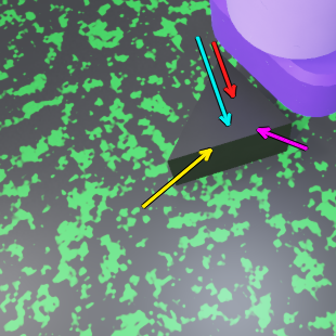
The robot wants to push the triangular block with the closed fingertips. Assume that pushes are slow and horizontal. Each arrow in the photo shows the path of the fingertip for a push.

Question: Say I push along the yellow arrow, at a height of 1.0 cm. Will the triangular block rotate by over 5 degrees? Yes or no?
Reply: No
